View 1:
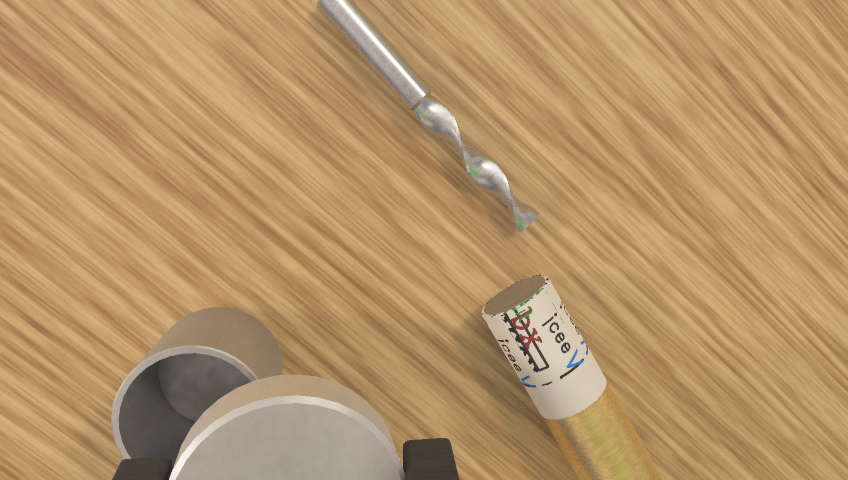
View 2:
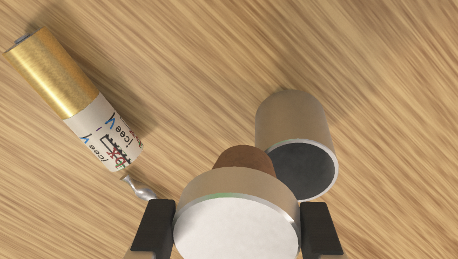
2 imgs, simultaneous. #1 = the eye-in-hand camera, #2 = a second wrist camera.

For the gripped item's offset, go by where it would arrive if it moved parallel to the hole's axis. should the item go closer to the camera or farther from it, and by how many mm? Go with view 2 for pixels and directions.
farther from the camera, 5.4 mm
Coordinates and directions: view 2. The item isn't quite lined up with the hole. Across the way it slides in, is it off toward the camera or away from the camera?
toward
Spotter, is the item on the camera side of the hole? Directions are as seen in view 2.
Yes
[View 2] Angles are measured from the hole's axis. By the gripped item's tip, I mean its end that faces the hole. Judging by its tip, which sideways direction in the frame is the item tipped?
Right
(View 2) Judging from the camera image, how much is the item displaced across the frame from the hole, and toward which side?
20.7 mm toward the left
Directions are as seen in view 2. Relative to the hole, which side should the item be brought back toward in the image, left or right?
Right
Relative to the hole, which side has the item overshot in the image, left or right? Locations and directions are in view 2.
Left
